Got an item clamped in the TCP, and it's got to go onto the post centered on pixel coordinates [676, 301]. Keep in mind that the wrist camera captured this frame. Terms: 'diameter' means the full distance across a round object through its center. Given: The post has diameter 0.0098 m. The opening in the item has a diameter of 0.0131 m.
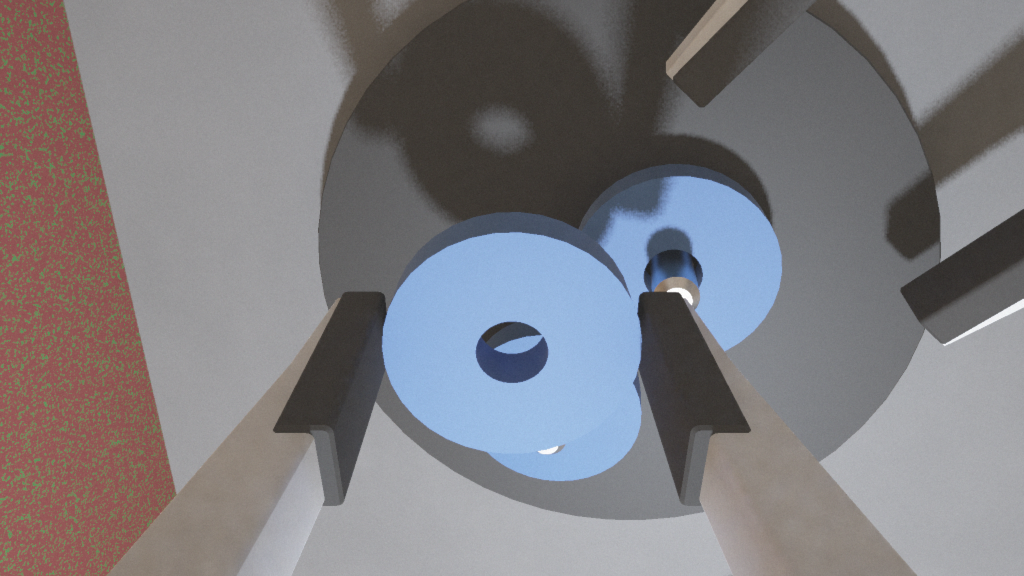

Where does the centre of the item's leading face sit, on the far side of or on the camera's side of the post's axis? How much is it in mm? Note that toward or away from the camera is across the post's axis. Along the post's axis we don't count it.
0 mm

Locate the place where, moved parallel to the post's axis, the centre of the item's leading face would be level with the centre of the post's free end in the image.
x=523, y=288

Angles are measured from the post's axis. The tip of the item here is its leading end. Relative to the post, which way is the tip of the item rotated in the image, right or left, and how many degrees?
Left, 9 degrees

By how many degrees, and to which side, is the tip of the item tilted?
9° to the left

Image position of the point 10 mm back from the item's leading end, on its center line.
x=512, y=352

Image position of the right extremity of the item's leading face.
x=631, y=326

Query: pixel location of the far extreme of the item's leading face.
x=510, y=421

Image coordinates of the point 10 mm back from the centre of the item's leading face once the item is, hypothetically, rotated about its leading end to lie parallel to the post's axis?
x=503, y=352

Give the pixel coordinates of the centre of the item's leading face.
x=512, y=325

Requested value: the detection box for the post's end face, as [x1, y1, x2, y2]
[661, 288, 692, 314]

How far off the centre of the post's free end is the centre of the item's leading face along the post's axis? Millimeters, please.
16 mm
